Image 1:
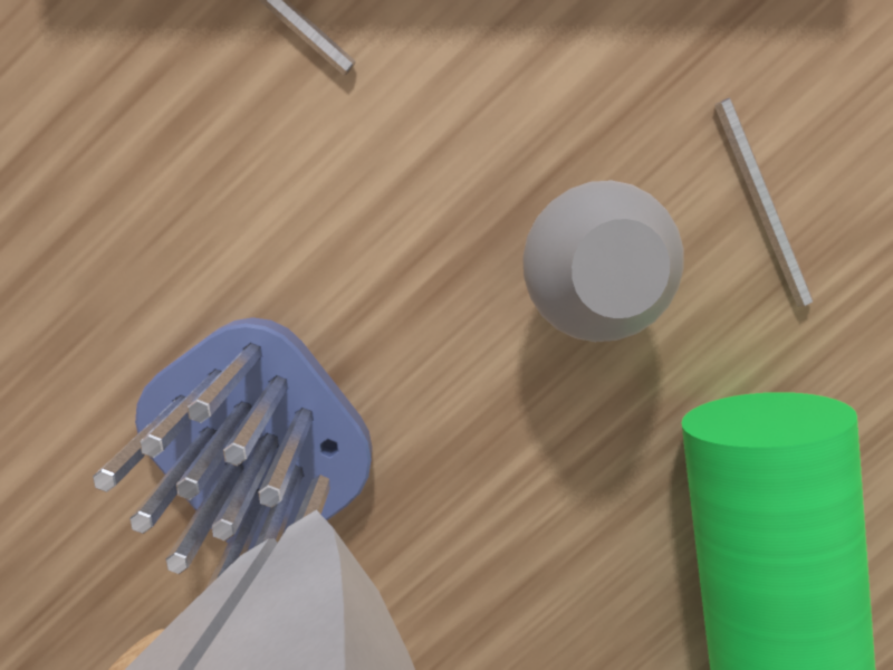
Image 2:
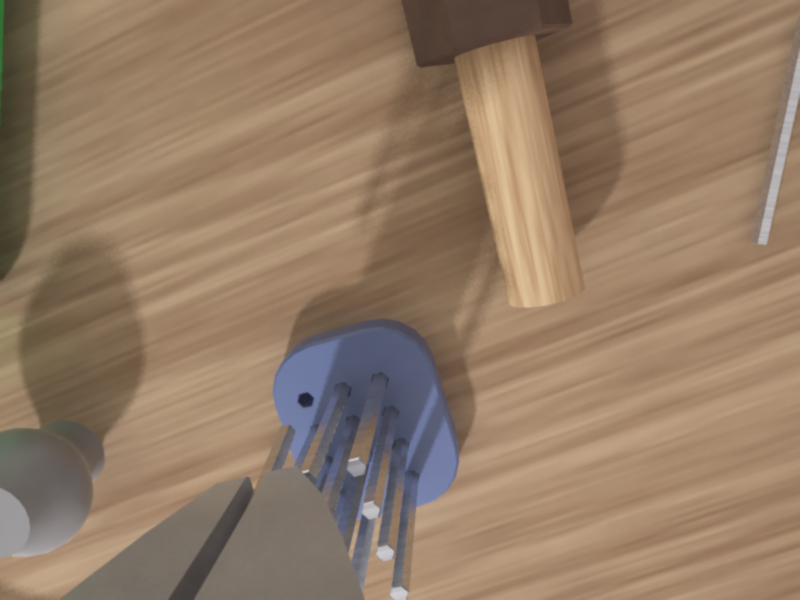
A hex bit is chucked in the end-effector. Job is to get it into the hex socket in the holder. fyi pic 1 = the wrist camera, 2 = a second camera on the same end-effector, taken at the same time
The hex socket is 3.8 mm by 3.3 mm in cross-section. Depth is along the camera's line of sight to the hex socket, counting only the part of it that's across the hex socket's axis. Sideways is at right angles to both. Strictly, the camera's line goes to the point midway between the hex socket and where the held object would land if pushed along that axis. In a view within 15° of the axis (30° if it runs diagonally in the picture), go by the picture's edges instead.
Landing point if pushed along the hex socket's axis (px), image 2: x=305, y=398
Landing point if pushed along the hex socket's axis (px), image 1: x=330, y=450
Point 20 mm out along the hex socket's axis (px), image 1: x=318, y=486
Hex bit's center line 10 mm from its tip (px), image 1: x=311, y=508

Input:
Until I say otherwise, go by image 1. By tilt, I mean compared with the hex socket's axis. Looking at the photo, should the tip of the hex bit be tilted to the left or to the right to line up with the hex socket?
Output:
To the left.

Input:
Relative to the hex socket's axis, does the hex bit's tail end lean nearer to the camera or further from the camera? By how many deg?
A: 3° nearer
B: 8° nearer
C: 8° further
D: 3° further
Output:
D

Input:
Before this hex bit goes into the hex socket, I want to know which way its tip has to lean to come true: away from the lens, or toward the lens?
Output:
Away from the lens
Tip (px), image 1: x=321, y=483
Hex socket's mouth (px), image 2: x=305, y=400
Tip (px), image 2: x=287, y=431
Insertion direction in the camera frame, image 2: [0.07, -0.23, 0.97]
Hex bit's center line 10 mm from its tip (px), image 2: x=278, y=454
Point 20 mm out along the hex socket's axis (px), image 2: x=285, y=439
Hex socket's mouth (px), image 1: x=328, y=448

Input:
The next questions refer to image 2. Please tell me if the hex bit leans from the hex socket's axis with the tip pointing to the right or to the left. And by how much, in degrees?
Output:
Left, 3°

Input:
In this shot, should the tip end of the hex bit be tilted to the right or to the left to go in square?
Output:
It should be tilted to the right.
